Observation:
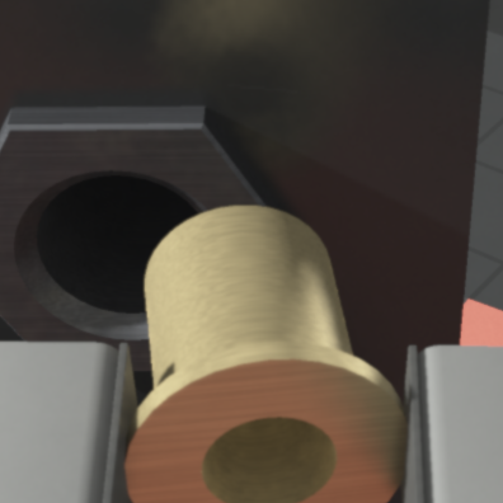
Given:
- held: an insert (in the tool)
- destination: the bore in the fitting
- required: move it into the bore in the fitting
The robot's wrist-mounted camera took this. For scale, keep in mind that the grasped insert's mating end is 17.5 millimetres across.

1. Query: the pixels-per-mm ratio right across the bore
9.8
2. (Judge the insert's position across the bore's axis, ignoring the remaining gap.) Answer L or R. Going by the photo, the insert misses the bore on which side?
R
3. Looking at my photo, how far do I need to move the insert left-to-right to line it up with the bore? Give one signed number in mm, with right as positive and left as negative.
-11.5 mm
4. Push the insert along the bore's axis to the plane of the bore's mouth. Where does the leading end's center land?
[243, 205]
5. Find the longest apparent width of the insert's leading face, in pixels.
187
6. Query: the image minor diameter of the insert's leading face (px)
143
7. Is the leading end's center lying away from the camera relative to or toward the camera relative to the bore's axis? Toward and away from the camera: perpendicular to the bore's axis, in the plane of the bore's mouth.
Toward
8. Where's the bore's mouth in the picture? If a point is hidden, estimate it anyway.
[122, 259]
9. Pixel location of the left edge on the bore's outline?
[33, 248]
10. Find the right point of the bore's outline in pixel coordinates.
[210, 270]
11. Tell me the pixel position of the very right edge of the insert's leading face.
[329, 283]
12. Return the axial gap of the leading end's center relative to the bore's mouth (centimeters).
1.18
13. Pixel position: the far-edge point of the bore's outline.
[117, 325]
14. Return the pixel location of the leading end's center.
[238, 281]
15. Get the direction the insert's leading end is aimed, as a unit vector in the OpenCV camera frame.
[-0.14, -0.71, 0.69]
